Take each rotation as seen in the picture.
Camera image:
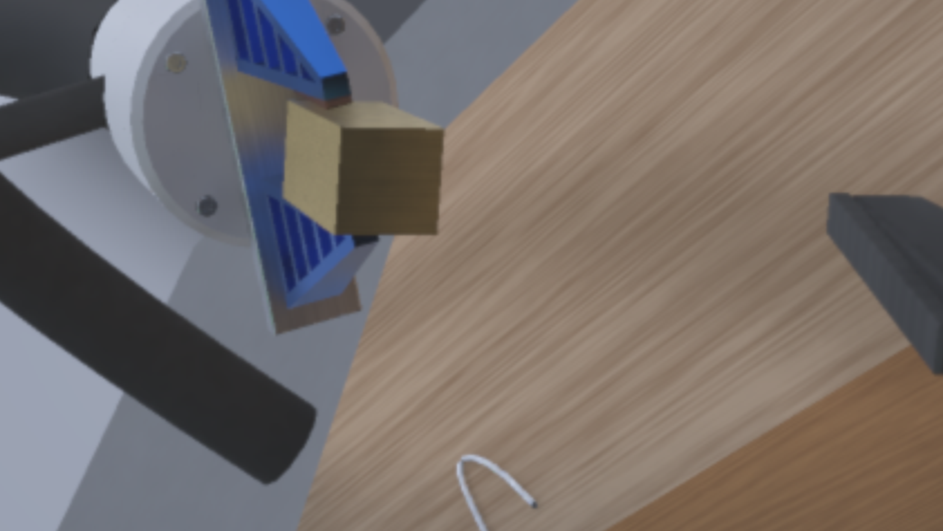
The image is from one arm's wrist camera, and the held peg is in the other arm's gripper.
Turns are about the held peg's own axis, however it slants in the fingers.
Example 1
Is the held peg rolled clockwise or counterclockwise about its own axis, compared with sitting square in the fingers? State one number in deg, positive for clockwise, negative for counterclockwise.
14.6
